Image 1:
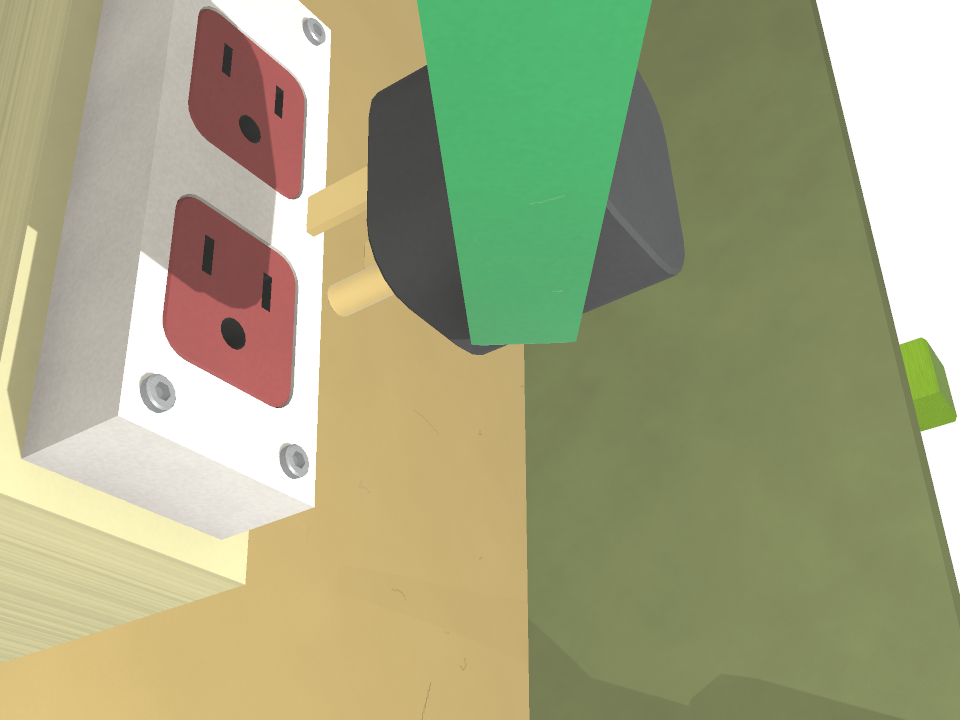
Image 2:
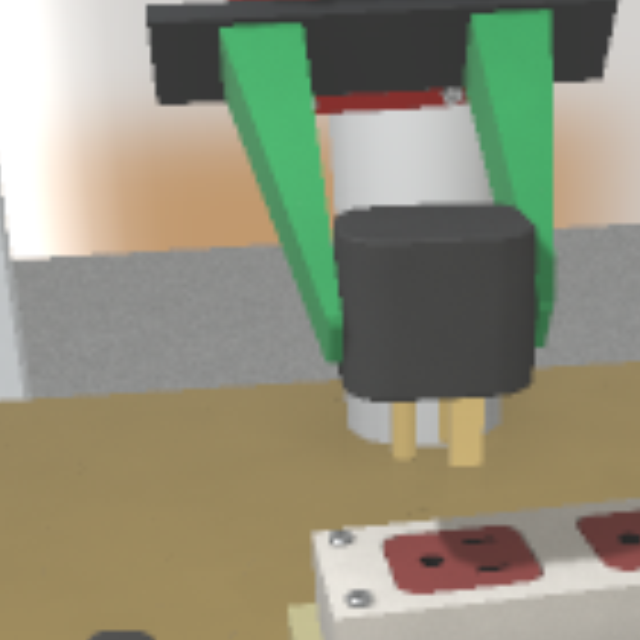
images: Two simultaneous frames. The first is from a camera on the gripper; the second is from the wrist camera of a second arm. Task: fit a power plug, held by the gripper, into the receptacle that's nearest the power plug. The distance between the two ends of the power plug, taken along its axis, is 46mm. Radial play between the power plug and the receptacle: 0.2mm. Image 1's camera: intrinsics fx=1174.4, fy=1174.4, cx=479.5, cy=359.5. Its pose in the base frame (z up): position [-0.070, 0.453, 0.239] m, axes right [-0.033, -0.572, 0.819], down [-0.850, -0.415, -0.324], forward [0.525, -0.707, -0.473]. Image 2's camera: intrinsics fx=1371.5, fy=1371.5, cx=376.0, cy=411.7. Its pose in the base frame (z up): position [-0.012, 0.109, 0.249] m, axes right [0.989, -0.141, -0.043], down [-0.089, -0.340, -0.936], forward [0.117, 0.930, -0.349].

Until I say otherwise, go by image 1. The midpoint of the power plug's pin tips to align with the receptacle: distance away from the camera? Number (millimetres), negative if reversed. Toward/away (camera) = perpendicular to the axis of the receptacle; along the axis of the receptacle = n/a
4.2

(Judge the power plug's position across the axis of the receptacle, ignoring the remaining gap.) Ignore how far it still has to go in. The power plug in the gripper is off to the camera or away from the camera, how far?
To the camera, 4.2 mm.

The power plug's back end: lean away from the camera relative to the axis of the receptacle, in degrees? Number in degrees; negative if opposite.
1

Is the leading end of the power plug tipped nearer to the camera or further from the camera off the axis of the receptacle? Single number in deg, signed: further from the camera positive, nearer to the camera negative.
-1

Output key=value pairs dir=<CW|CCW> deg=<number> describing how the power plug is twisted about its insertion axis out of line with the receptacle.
dir=CW deg=2

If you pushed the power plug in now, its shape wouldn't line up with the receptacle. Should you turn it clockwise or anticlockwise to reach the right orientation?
Turn it anticlockwise.

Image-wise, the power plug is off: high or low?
Low

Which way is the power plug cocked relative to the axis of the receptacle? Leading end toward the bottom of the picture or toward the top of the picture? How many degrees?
0°
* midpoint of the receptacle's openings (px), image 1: (236, 301)
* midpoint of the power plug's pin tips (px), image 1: (337, 268)
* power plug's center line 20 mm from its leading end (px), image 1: (451, 213)
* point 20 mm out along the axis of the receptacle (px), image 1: (334, 253)
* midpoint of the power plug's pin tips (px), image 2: (434, 455)
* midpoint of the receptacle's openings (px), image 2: (460, 557)
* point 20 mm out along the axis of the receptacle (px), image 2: (458, 464)
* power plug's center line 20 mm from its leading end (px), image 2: (433, 357)
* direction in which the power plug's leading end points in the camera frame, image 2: [0.02, 0.93, 0.36]
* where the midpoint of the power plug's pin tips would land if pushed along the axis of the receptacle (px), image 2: (437, 556)
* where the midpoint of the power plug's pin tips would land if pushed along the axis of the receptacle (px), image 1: (226, 321)

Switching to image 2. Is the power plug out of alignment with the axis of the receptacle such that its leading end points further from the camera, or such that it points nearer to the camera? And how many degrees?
0°
